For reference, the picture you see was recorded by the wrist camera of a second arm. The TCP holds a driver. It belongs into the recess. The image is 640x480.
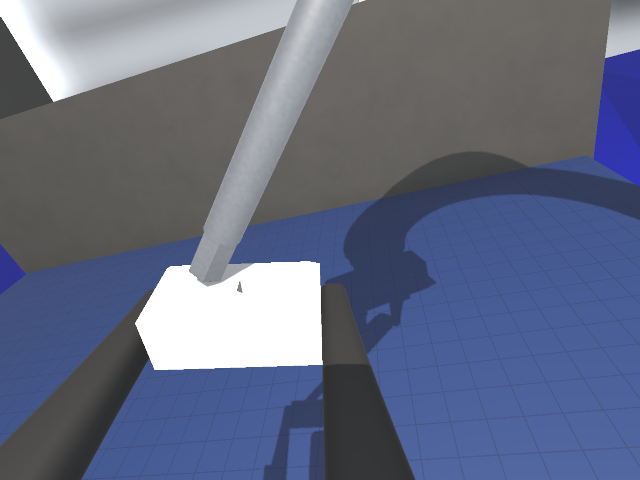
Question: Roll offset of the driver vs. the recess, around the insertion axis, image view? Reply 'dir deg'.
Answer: ccw 5

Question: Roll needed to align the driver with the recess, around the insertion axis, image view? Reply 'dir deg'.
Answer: cw 5

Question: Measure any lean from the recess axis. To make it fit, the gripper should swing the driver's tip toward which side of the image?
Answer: Right

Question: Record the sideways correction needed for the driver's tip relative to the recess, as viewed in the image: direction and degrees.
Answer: Right, 29°

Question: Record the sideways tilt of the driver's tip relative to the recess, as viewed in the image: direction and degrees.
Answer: Left, 29°

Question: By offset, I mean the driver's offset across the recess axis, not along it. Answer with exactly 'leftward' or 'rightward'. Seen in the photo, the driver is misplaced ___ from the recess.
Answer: leftward

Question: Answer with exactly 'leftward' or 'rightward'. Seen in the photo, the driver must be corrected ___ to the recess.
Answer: rightward

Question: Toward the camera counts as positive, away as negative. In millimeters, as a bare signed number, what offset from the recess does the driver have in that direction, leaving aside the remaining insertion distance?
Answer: -4

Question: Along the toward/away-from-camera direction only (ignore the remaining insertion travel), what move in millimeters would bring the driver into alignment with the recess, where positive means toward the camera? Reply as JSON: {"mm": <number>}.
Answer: {"mm": 4}
